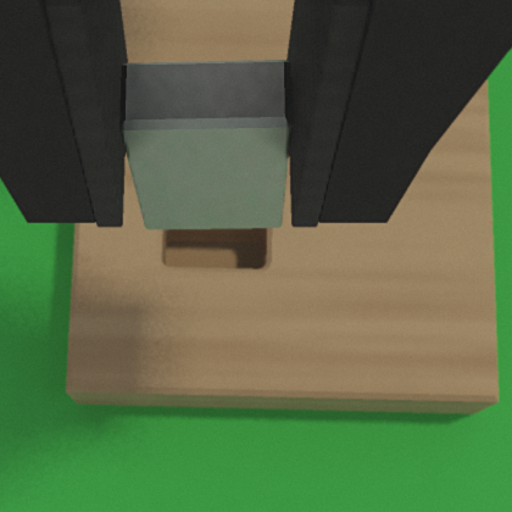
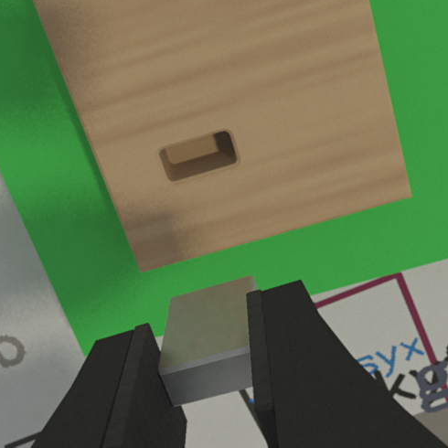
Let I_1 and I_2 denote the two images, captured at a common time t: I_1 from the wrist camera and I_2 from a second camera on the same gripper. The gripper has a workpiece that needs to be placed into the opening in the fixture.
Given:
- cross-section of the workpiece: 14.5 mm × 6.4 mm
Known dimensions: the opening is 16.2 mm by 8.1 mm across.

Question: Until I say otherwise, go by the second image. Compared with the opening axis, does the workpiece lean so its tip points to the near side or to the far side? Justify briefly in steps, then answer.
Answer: Tip at [216, 301]
20 mm back along its center line: [212, 371]
If it were straight, that would be at [220, 378]
The difference has a component of 6.8 px to the near side
At about 5.84 px/mm, that's 6.8 / 5.84 = 1.2 mm
Its rear end leans asin(1.2 / 20) = 3° that way, so its tip points to the far side
Final answer: far side
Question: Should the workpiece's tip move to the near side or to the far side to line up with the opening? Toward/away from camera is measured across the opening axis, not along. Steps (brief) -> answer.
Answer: The second image: tip at [216, 301], opening at [198, 157]
The first image: tip at [213, 203], opening at [214, 241]
Let g be the gap along the axis, d the offset away from the second image's camera, and s the offset to the right in the second image
s ≈ 2.7 mm
In the second image it looks 24.0 mm out along the axis: 0.35 g + 0.94 d - 0.02 s = 24.0
In the first image it looks 4.0 mm out along the axis: 0.32 g - 0.91 d - 0.27 s = 4.0
Solving: g = 42.5 mm, d = 9.8 mm
Final answer: near side
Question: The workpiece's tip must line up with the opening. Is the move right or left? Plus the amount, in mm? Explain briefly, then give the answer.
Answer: Tip at [216, 301], opening at [198, 157]
Gap along the axis ≈ 42.5 mm
Pushed straight in, it lands at [211, 198]
Its miss has a component of 12.1 px right
Scale that way ≈ 4.51 px/mm
Offset = 12.1 / 4.51 = 2.7 mm
Final answer: 2.7 mm left
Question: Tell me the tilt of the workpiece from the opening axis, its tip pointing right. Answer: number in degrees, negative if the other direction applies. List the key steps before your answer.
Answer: Tip at [216, 301]
20 mm back along its center line: [212, 371]
If it were straight, that would be at [220, 378]
The difference has a component of 7.9 px left
At about 7.13 px/mm, that's 7.9 / 7.13 = 1.1 mm
Its rear end leans asin(1.1 / 20) = 3° that way, so its tip points right
Final answer: 3
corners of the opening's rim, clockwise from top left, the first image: [162, 215], [267, 217], [266, 267], [161, 265]
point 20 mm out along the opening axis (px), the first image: [215, 192]
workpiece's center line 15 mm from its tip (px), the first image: [208, 131]
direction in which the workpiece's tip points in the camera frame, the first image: [0.04, 0.26, 0.96]
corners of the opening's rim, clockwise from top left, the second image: [157, 151], [228, 130], [238, 163], [169, 184]
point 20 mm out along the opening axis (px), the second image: [198, 194]
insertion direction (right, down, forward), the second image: [-0.01, -0.37, 0.93]
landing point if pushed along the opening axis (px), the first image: [212, 305]
